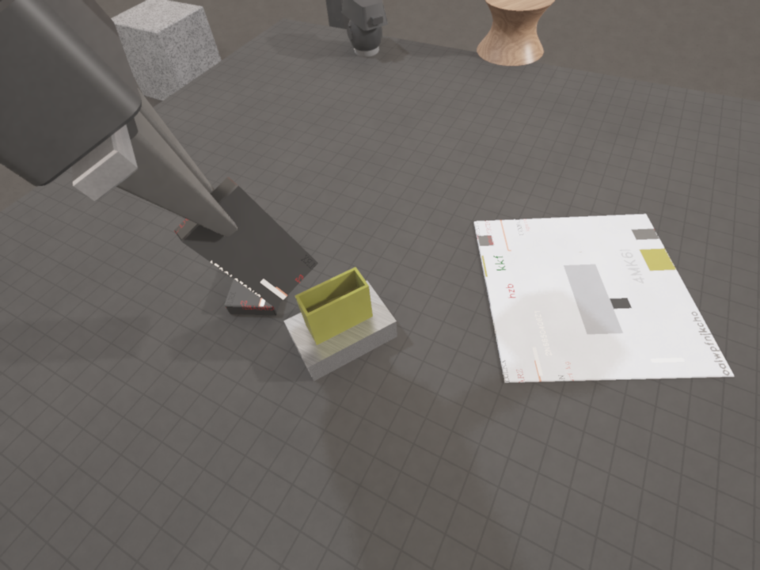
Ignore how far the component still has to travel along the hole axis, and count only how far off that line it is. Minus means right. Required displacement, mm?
-16.6 mm

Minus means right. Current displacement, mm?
16.6 mm

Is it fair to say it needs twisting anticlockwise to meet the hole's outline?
No

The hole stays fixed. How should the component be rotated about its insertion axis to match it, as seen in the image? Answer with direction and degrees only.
clockwise 10 degrees

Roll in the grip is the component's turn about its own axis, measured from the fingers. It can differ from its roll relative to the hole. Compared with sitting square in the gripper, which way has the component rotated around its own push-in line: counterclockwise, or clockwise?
It has rotated counterclockwise, by 10 degrees.

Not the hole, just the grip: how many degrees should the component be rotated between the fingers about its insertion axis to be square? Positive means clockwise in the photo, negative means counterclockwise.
10°

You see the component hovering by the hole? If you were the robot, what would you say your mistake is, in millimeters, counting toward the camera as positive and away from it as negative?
-6.3 mm

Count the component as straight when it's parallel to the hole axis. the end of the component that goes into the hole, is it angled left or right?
right

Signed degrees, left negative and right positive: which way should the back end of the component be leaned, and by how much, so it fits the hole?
+22°
